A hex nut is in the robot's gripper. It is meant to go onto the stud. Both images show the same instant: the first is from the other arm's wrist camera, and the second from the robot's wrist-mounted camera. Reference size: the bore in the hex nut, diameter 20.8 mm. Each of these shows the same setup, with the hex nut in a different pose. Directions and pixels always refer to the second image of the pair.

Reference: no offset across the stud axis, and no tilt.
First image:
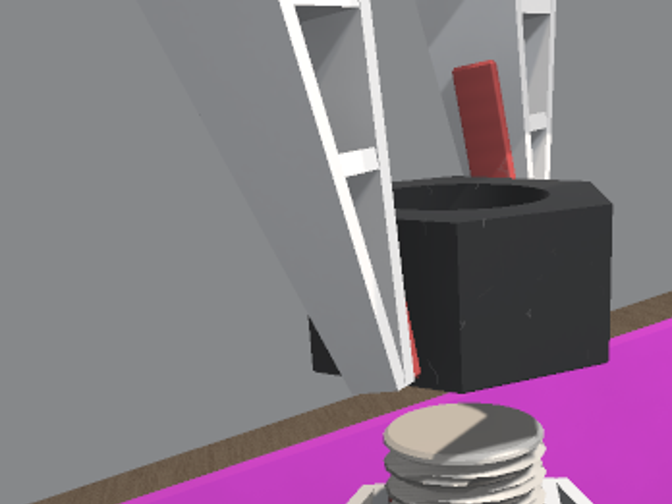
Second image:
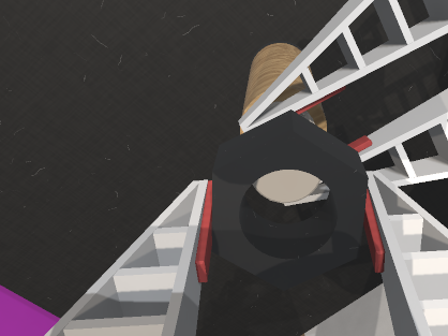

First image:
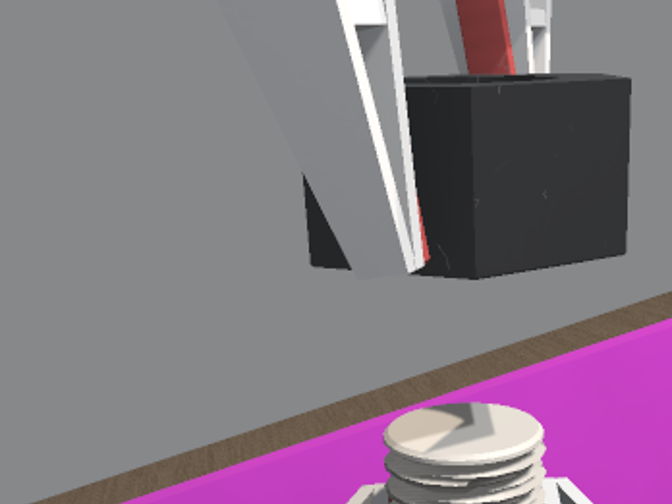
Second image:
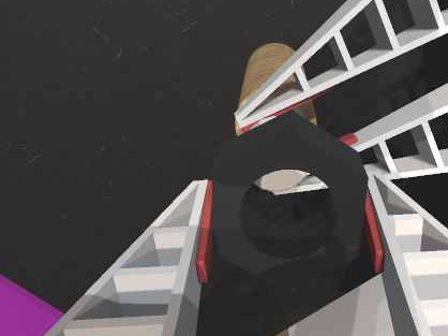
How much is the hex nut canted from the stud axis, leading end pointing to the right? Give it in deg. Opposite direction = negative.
0
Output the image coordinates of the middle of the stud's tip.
(276, 160)
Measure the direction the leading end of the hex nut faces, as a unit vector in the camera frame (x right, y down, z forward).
[-0.03, -0.37, 0.93]

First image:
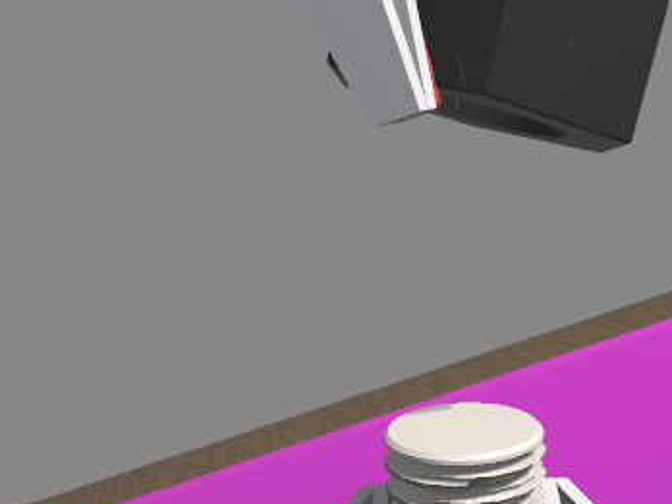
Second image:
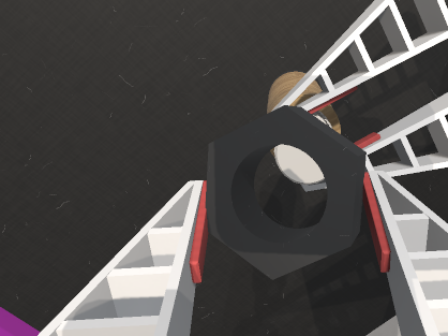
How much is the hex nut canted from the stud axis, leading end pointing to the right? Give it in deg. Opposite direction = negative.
14
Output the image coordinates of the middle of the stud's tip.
(307, 153)
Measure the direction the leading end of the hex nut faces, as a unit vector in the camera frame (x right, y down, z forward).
[0.23, -0.09, 0.97]

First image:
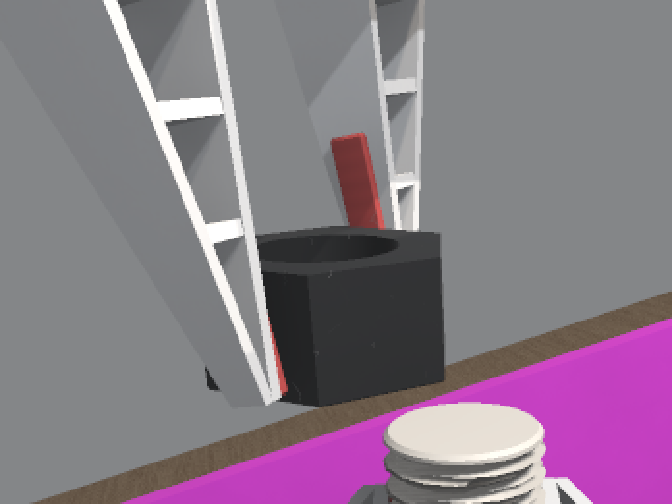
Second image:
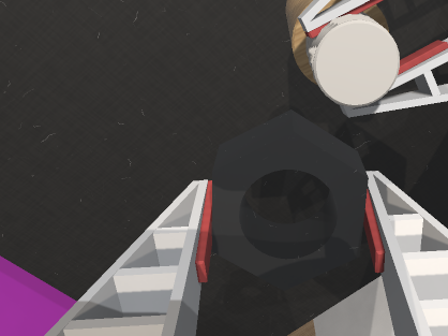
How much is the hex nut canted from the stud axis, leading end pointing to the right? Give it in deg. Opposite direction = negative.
0
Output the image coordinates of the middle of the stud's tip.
(357, 65)
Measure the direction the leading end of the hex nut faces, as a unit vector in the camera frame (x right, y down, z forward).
[-0.03, -0.37, 0.93]

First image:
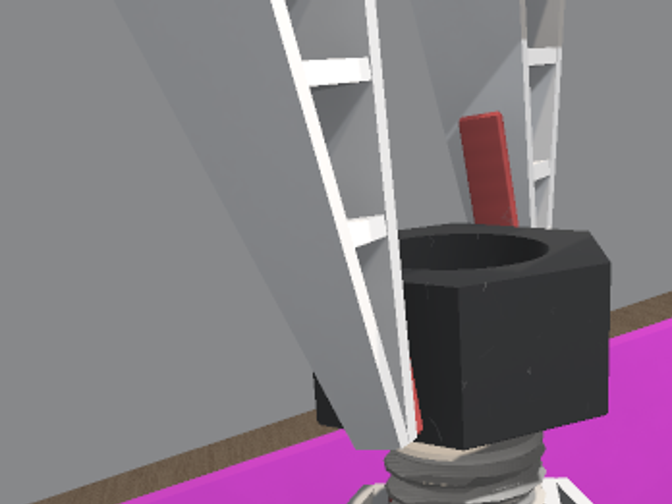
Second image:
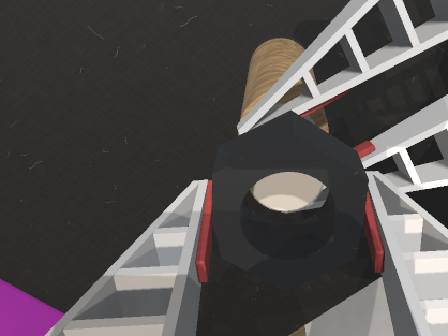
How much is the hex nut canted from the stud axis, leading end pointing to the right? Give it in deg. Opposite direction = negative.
0
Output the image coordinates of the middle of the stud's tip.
(285, 177)
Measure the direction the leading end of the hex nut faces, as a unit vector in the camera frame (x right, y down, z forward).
[-0.04, -0.39, 0.92]
